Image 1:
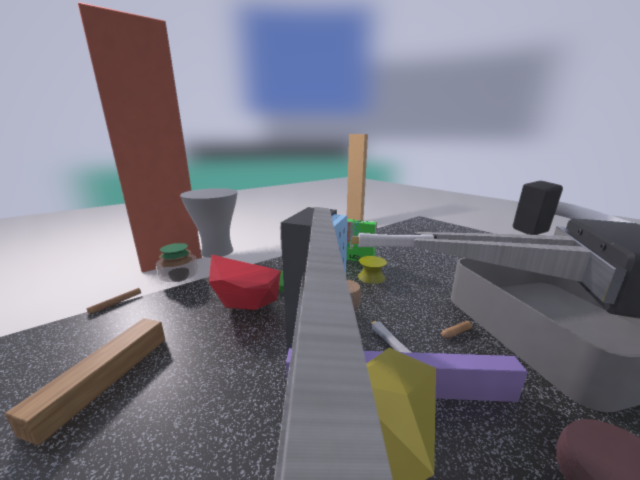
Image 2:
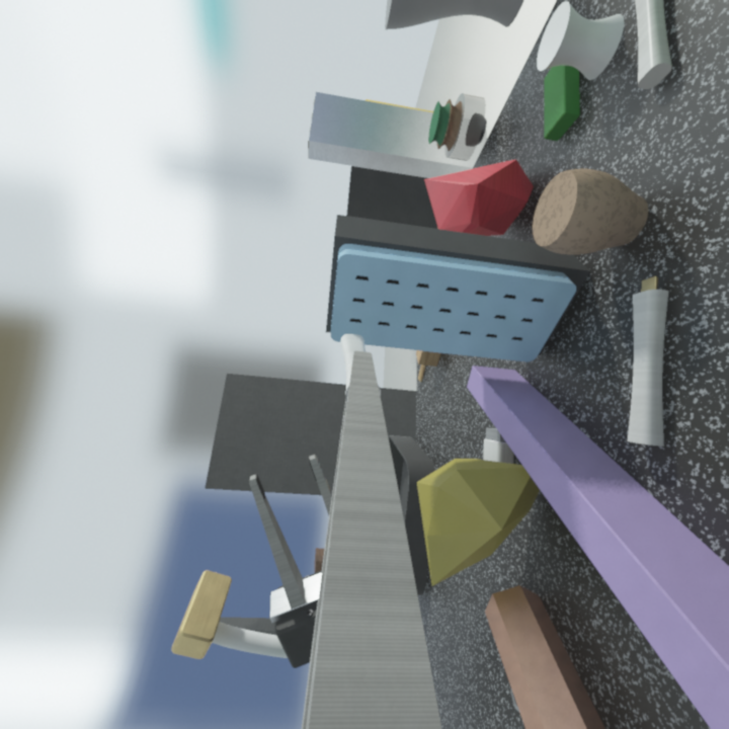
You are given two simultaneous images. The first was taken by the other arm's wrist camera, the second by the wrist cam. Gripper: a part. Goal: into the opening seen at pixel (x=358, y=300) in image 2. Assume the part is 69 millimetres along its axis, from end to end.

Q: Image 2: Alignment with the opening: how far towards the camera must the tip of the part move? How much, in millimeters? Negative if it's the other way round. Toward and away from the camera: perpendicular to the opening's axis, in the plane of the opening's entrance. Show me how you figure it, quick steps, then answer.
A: Image 2: leading end at (351, 339), opening at (358, 300)
Image 1: leading end at (351, 239), opening at (340, 234)
Let g be the gap along the axis, d the offset away from image 2's camera, and s the offset to the right in image 2
s ≈ -3.6 mm
In image 2 it looks 20.2 mm out along the axis: 0.51 g + 0.86 d + 0.02 s = 20.2
In image 1 it looks 10.3 mm out along the axis: 0.96 g - 0.24 d + 0.12 s = 10.3
Solving: g = 14.9 mm, d = 14.8 mm
Final answer: +14.8
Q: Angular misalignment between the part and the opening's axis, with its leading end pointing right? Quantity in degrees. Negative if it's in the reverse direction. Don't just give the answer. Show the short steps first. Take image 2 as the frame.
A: Leading end at (351, 339)
10 mm back along its center line: (352, 345)
If it were straight, that would be at (351, 351)
The difference has a component of 1.4 px right
At about 2.0 px/mm, that's 1.4 / 2.0 = 0.7 mm
Its rear end leans asin(0.7 / 10) = 4° that way, so its leading end points left
Final answer: -4
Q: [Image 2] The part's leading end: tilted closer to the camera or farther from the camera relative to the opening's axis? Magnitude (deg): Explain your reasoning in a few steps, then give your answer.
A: If it were straight, the part would be seen about 37° from end-on
It's seen about 16° from end-on
Its rear end leans 37 - 16 = 21° closer to the camera, so its leading end points farther from the camera
Final answer: 21 degrees farther
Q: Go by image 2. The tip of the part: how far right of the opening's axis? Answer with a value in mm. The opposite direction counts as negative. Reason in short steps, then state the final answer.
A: Leading end at (351, 339), opening at (358, 300)
Gap along the axis ≈ 14.9 mm
Pushed straight in, it lands at (352, 323)
Its miss has a component of 6.7 px left
Scale that way ≈ 1.85 px/mm
Offset = 6.7 / 1.85 = 3.6 mm
Final answer: -3.6
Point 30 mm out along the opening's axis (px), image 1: (372, 238)
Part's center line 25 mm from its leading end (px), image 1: (380, 240)
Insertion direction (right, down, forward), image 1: [-0.93, -0.12, 0.34]
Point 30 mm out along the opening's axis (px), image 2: (359, 333)
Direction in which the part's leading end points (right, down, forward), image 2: [-0.09, -0.34, 0.94]
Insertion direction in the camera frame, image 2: [-0.02, -0.66, 0.75]
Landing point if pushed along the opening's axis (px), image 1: (334, 237)
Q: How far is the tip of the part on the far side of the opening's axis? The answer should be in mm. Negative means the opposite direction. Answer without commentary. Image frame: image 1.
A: -14.8
